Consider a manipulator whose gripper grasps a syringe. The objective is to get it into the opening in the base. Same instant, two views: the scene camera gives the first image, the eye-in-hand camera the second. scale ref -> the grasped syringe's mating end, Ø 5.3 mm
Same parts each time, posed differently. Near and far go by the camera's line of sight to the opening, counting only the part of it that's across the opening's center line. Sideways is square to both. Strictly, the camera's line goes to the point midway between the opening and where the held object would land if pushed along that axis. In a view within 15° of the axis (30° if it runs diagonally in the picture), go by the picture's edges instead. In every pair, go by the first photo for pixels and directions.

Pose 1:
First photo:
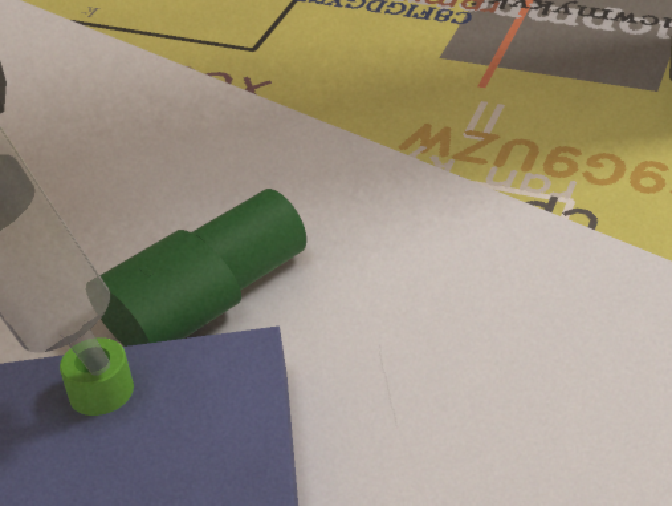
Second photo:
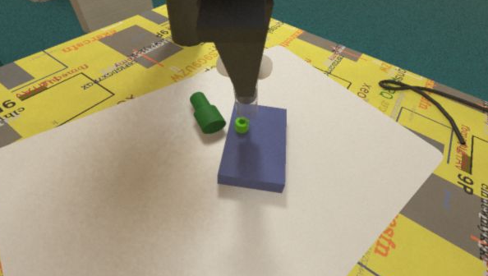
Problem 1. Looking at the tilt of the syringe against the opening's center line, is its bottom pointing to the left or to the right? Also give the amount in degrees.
15 deg right
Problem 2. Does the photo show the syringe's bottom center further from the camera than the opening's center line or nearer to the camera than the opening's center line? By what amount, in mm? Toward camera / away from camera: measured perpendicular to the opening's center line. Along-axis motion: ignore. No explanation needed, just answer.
5.3 mm nearer

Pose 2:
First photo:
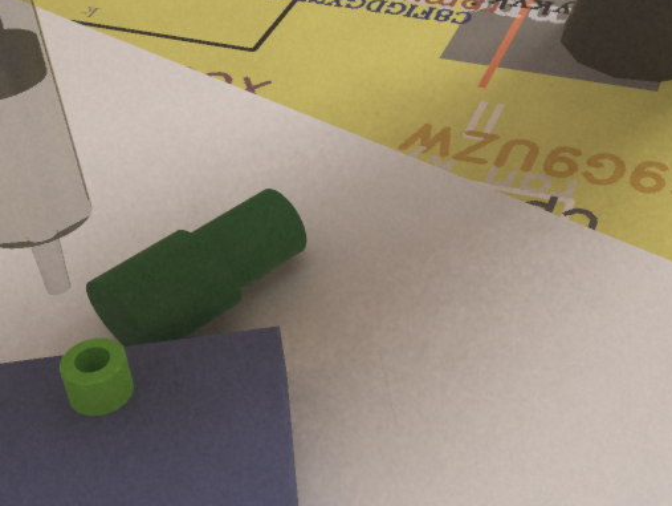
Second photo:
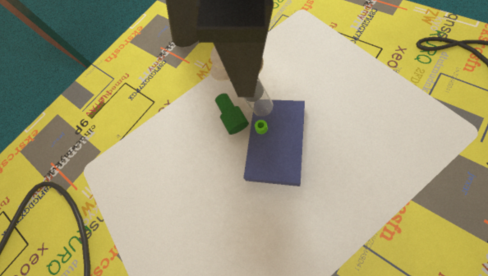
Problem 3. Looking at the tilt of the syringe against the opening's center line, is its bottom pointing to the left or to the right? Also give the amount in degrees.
1 deg right
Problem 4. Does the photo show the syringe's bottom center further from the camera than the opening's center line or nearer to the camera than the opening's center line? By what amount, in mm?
9.4 mm nearer

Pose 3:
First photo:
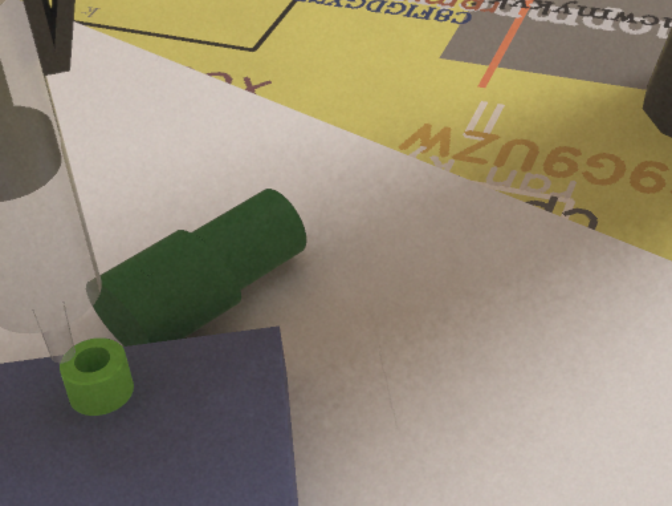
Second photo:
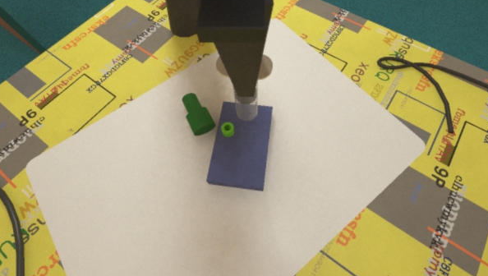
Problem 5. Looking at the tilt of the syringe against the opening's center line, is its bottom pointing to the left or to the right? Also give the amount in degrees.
0 deg
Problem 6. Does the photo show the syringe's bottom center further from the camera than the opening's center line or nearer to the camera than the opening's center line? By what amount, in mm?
21.5 mm nearer

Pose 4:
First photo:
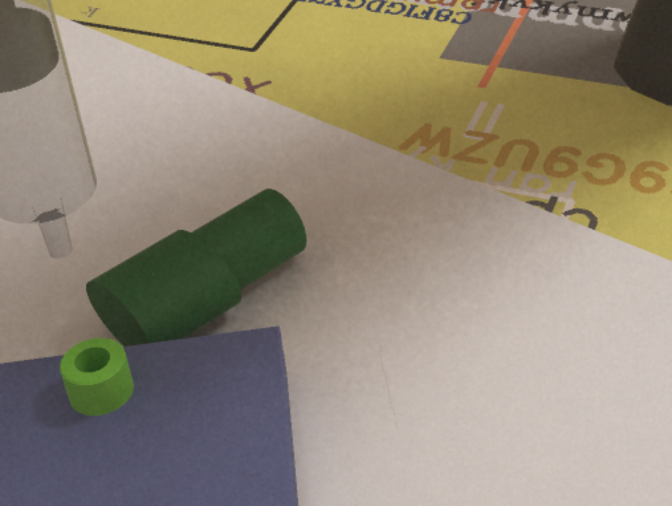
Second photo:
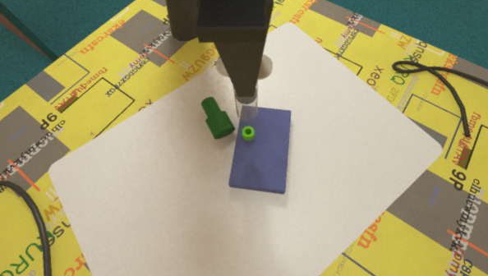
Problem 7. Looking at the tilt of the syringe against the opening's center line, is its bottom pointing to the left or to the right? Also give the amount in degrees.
0 deg
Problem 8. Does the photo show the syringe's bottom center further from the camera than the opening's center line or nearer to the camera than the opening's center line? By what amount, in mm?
0.0 mm

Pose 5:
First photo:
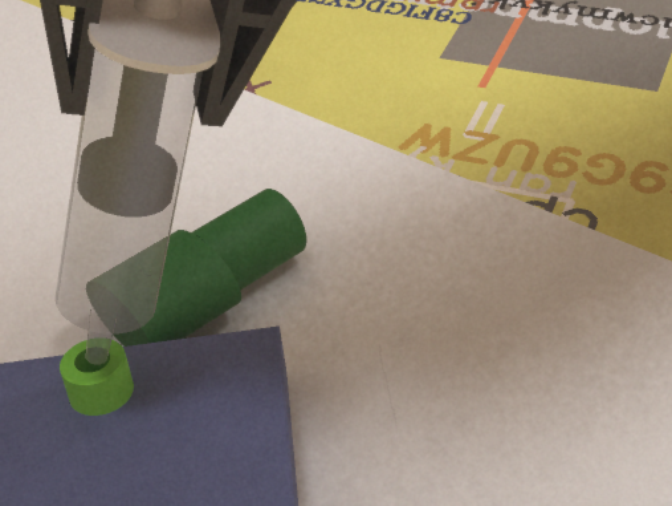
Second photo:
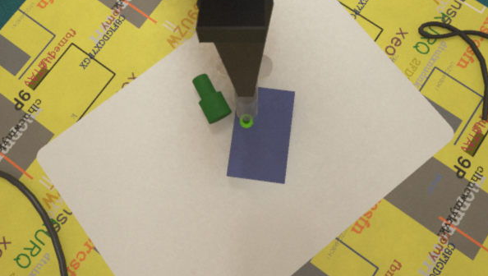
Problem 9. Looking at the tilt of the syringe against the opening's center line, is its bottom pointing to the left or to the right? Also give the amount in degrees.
18 deg left
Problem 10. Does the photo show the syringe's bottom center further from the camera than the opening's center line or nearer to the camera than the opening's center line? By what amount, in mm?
1.2 mm nearer
